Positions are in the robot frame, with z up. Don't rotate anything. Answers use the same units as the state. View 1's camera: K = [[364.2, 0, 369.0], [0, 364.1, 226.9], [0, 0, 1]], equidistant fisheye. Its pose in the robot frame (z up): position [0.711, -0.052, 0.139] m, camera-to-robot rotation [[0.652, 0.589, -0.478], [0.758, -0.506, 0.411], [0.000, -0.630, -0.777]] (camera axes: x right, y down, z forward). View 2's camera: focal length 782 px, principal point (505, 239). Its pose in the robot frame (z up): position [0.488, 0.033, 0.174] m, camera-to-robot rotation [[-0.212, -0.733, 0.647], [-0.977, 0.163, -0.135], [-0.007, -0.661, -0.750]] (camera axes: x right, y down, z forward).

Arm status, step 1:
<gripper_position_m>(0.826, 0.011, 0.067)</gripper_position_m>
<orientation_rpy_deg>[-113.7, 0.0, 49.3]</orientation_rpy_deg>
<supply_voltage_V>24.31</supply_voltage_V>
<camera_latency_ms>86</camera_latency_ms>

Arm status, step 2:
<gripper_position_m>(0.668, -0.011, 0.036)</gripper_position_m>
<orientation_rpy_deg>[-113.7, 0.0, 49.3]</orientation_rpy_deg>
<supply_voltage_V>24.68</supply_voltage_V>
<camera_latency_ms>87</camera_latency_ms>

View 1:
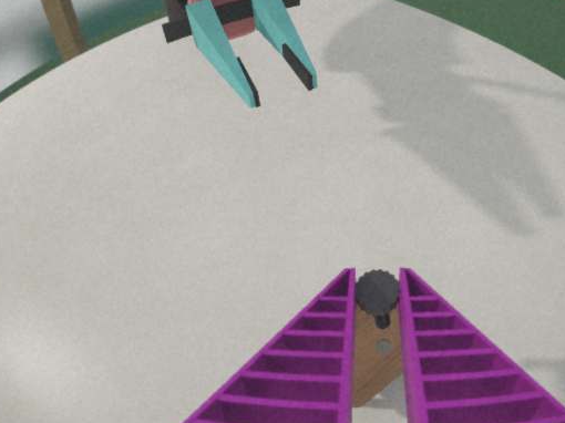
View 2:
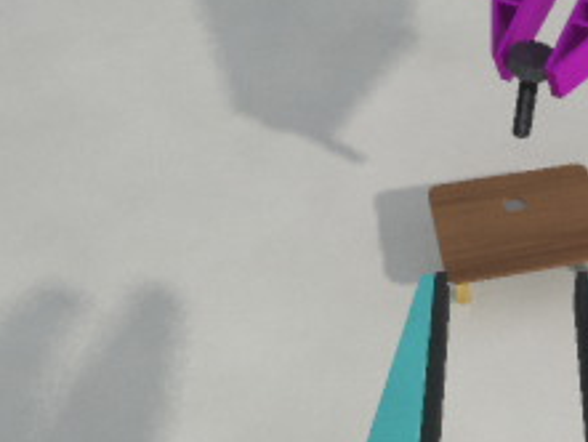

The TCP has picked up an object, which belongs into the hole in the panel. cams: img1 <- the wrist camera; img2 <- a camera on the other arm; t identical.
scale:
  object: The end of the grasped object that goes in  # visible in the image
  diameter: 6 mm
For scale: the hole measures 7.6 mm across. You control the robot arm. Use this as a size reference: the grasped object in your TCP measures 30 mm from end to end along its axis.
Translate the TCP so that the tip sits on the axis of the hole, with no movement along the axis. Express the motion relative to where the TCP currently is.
(0.000, 0.002, 0.000)
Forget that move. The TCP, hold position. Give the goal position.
(0.668, -0.011, 0.036)
